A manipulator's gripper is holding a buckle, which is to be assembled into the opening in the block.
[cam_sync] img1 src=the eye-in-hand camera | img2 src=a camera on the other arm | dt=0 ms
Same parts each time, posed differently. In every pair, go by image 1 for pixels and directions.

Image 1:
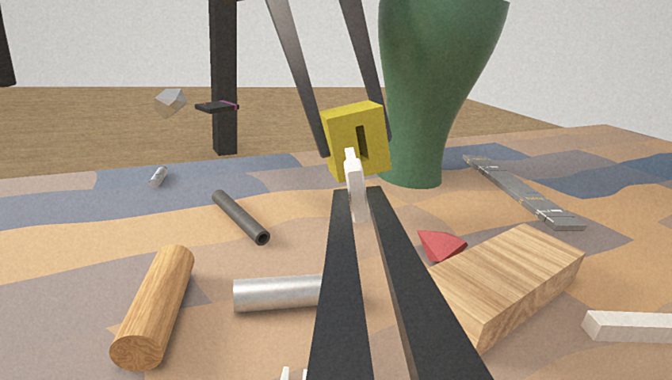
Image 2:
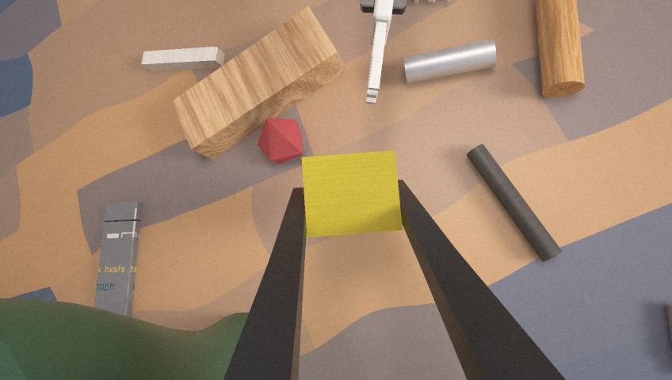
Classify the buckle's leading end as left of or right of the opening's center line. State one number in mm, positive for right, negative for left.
-14.0

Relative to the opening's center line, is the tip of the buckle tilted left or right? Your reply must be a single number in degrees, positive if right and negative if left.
11

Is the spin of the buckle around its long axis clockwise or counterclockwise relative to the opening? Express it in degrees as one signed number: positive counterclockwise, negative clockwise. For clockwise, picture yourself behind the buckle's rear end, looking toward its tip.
-1

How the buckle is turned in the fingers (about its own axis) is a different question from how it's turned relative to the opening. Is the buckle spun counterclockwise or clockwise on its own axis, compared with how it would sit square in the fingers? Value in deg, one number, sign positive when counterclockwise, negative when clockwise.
5
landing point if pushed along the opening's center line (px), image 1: [339, 152]

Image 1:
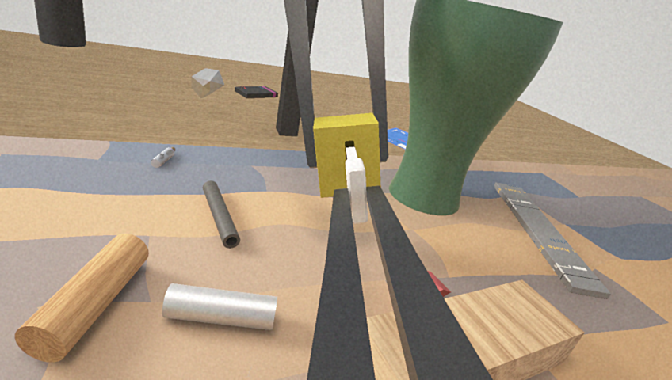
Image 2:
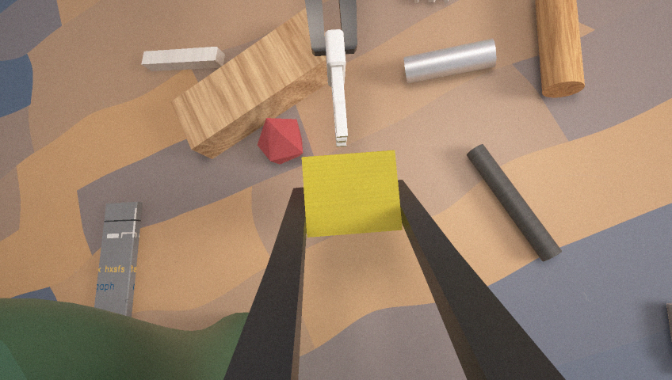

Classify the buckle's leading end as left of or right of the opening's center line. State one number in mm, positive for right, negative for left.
0.0

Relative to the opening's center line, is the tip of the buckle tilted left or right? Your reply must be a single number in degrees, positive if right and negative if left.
0

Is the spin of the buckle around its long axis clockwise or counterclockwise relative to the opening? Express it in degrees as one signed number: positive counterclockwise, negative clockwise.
0

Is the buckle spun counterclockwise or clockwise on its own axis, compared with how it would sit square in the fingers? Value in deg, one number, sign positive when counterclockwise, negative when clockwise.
0
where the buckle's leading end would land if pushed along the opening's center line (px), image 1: [350, 160]

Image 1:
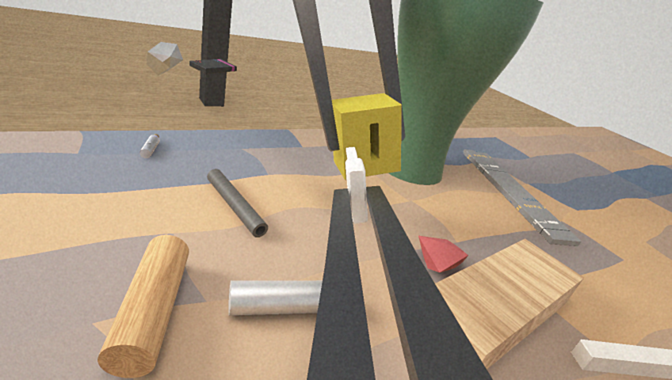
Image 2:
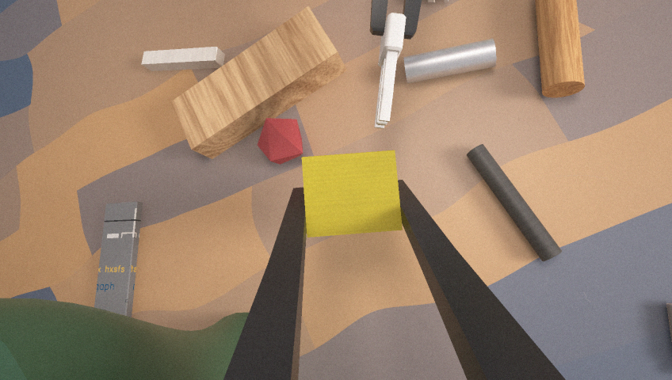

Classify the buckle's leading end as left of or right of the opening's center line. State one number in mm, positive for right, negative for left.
-17.7

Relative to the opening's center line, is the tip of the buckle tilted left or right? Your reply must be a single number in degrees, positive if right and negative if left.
12

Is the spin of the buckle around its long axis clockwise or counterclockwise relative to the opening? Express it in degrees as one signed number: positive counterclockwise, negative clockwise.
0

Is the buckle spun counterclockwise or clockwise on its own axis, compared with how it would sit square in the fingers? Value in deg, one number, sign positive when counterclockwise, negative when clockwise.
0
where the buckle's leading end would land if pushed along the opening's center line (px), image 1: [344, 154]
